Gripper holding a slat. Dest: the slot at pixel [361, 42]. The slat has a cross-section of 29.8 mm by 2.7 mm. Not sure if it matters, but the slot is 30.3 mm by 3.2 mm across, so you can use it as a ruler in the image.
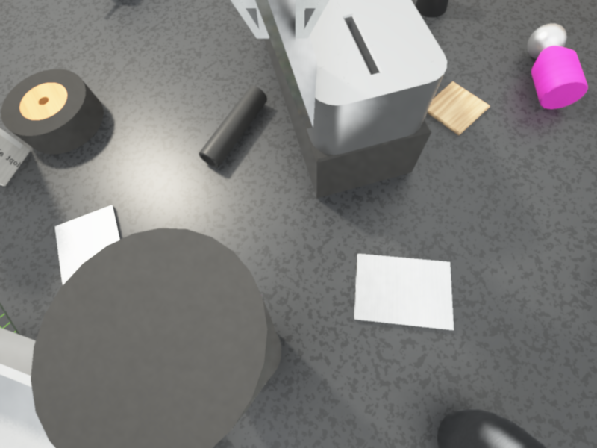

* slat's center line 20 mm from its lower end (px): (294, 41)

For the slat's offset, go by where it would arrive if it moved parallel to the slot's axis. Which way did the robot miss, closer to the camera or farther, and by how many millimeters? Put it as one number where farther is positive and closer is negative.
-26.3 mm

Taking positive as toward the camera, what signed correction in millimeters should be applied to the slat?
-26.3 mm

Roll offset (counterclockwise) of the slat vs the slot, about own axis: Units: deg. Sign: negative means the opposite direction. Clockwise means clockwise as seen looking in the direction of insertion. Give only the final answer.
-18.7

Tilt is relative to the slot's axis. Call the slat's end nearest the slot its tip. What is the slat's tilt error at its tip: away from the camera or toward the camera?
The tip is off by 3.4° toward the camera.

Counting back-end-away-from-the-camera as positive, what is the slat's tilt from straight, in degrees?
3.4 degrees
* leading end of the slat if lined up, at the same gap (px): (361, 39)
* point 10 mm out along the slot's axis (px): (364, 17)
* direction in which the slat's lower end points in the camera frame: [0.28, 0.43, 0.86]

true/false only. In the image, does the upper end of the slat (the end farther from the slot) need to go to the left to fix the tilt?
false

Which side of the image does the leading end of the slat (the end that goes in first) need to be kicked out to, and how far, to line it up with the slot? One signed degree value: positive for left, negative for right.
13.4°
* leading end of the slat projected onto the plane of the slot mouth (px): (311, 97)
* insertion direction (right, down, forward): [0.05, 0.38, 0.92]
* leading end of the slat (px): (311, 94)

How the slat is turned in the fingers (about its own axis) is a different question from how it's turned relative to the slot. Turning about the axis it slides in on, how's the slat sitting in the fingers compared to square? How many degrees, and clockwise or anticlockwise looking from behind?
4.1 degrees clockwise
